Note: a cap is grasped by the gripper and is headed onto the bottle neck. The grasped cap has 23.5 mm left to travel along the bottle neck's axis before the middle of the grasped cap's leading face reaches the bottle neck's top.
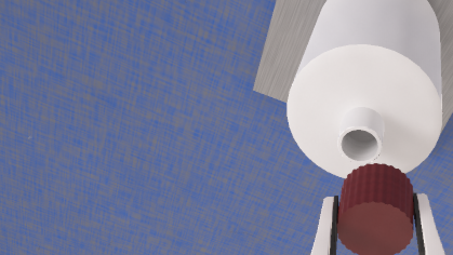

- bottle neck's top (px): (359, 145)
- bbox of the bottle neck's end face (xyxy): [337, 126, 382, 164]
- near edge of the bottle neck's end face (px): (362, 126)
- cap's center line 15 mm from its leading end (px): (375, 224)
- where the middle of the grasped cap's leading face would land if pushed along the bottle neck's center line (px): (382, 149)

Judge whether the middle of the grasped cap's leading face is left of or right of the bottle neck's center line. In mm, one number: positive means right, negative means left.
8

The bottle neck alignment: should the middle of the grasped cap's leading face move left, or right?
left

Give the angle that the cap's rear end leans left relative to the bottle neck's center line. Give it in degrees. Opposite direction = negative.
-2
